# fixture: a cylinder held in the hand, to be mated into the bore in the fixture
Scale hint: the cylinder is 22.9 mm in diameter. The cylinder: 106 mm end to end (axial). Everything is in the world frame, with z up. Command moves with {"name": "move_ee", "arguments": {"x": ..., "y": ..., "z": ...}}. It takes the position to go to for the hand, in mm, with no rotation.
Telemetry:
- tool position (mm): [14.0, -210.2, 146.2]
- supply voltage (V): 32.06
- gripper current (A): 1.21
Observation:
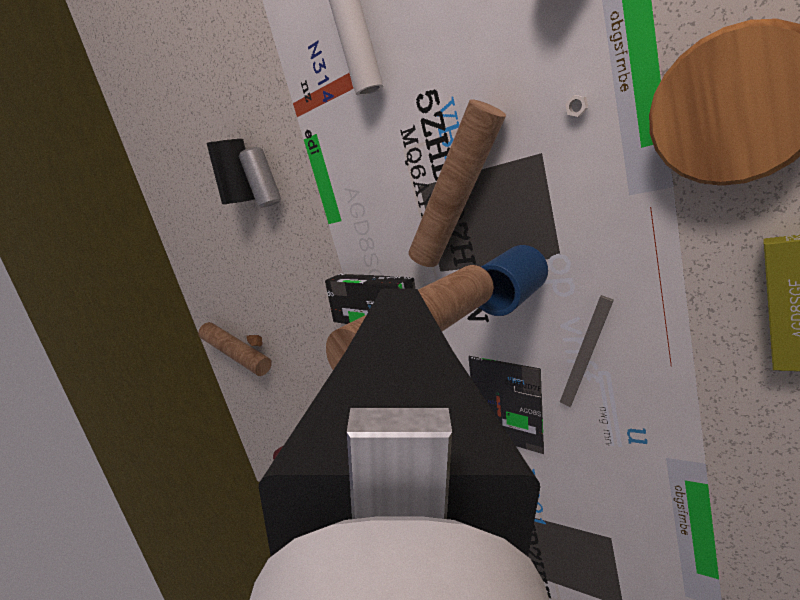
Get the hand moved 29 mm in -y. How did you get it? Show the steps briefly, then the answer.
Now at [14.0, -210.2, 146.2]
Move by [0.0, -29.0, 0.0]
x: 14.0 + 0.0 = 14.0
y: -210.2 - 29.0 = -239.2
z: 146.2 + 0.0 = 146.2
Answer: {"name": "move_ee", "arguments": {"x": 14.0, "y": -239.2, "z": 146.2}}
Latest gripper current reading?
1.21 A
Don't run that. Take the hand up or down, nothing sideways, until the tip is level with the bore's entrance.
{"name": "move_ee", "arguments": {"x": 14.0, "y": -210.2, "z": 135.1}}
